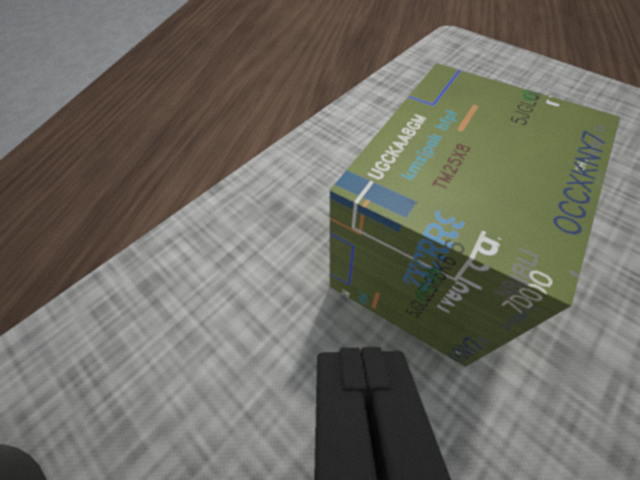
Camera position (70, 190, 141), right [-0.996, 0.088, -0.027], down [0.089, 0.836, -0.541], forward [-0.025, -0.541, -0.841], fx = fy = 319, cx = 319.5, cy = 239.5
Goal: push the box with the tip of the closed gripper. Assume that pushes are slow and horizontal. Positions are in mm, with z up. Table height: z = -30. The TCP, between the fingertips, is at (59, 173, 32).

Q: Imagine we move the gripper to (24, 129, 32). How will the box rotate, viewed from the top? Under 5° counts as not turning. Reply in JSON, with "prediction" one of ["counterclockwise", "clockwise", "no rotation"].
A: {"prediction": "no rotation"}

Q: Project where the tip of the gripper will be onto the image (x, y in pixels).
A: (430, 249)

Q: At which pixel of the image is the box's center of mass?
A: (450, 215)

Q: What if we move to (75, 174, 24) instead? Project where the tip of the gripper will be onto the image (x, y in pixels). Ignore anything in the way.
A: (312, 390)
